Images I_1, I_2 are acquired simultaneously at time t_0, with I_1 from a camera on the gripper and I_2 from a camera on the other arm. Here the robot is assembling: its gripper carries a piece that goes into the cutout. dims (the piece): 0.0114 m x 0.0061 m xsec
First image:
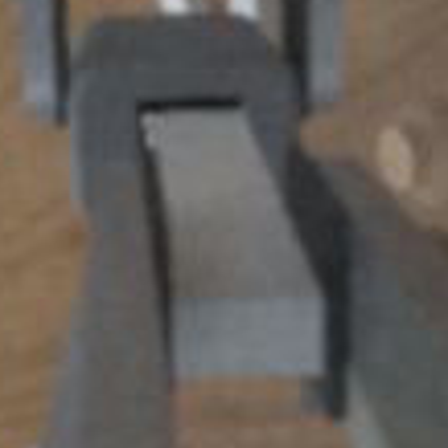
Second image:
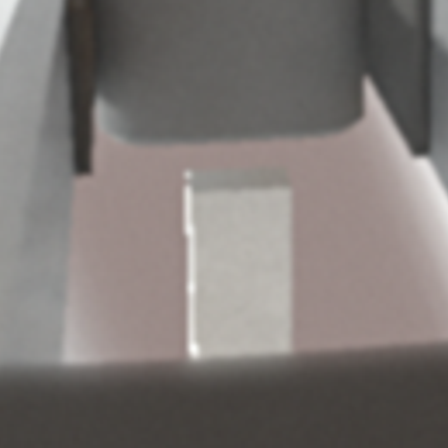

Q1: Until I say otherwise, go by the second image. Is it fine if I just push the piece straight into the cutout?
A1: Yes. It's lined up and straight, so push it straight in.
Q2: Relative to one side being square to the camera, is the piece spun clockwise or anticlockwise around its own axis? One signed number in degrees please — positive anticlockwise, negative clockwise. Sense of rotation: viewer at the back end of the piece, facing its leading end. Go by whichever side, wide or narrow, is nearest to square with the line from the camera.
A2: -4
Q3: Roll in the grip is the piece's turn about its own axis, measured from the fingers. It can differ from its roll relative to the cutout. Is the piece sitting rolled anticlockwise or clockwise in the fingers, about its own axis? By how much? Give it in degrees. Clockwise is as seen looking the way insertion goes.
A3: 0°
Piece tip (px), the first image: [194, 136]
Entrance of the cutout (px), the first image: [190, 128]
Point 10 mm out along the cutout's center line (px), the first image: [195, 144]
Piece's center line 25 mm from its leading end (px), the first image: [207, 184]
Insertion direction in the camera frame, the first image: [0.01, -0.21, 0.98]
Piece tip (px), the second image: [238, 179]
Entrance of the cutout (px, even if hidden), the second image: [236, 115]
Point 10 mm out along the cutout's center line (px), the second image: [238, 196]
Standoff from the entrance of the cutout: 8 mm
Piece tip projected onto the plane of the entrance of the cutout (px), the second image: [237, 116]
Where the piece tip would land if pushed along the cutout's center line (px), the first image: [191, 124]
